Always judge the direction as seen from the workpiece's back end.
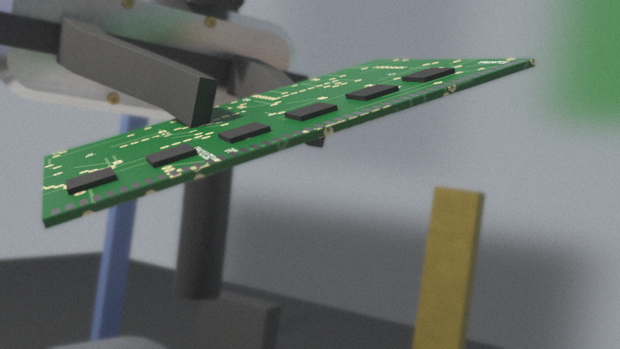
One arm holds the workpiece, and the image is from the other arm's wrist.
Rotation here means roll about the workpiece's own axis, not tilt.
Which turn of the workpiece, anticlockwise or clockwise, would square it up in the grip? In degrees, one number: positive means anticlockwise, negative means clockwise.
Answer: 25
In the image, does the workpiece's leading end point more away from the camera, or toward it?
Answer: Toward
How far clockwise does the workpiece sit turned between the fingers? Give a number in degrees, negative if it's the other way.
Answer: 25
